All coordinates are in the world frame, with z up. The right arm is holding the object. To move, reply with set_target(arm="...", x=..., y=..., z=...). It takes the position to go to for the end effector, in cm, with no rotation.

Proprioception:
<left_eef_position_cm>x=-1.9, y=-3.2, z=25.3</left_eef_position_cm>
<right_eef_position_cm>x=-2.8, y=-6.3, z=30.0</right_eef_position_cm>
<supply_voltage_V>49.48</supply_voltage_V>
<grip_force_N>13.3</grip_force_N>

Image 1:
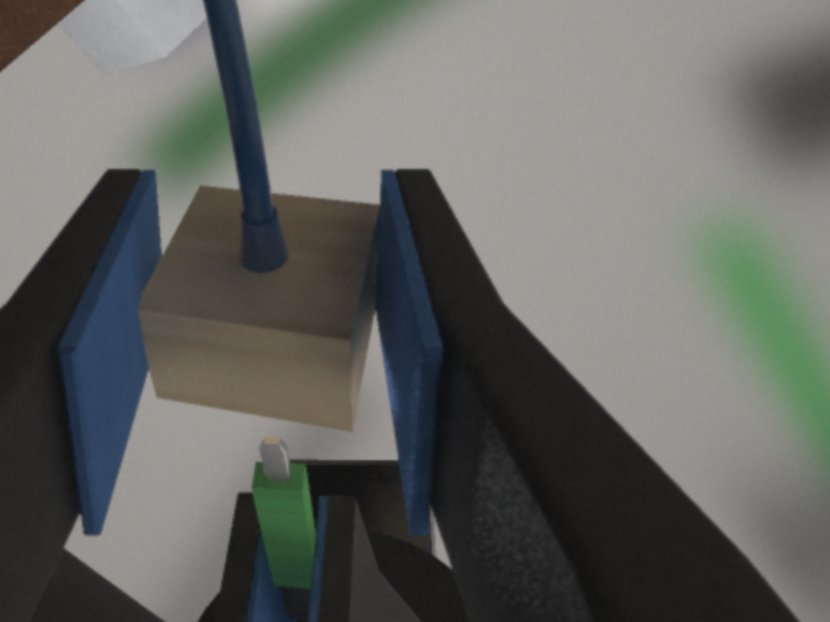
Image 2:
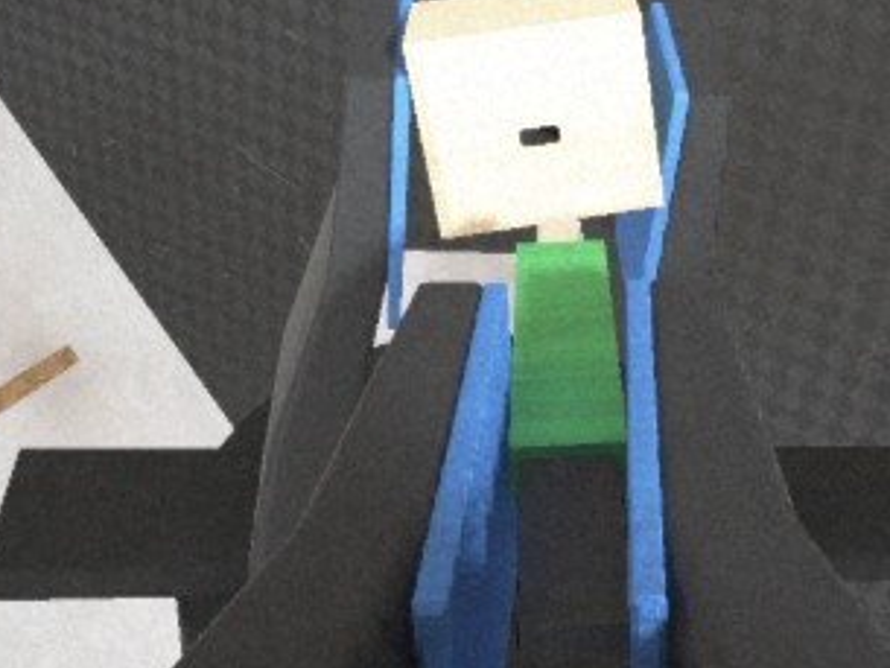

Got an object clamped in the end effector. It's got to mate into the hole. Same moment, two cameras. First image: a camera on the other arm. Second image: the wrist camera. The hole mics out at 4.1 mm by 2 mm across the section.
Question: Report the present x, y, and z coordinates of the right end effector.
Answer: x=-2.8, y=-6.3, z=30.0
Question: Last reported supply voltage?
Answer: 49.48 V
